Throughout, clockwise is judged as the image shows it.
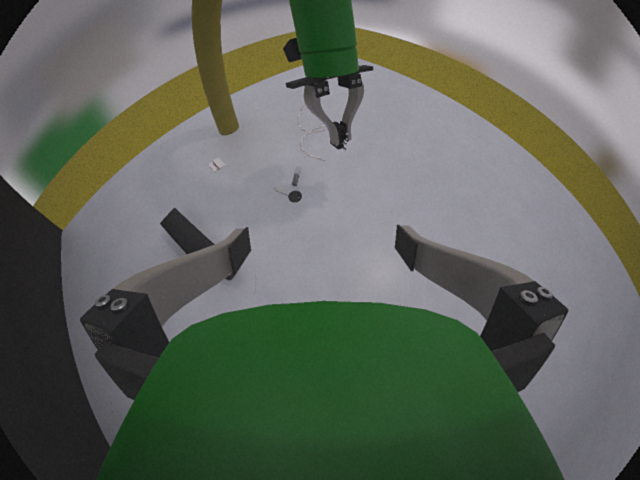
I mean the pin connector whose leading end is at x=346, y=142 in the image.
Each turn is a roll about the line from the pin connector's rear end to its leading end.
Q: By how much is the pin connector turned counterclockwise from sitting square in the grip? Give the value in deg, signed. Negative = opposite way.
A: -7
